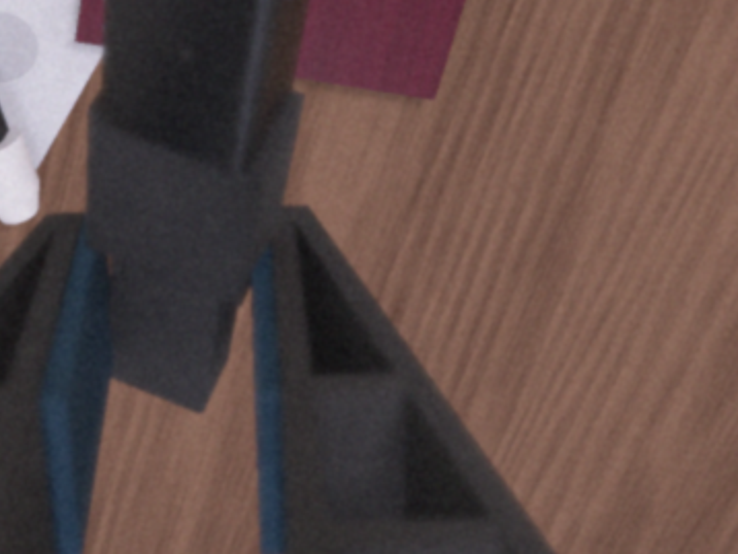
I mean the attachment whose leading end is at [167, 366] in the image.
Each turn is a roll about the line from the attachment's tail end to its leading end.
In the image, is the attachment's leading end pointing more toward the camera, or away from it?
away
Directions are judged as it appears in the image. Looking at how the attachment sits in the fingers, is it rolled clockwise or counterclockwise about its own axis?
clockwise
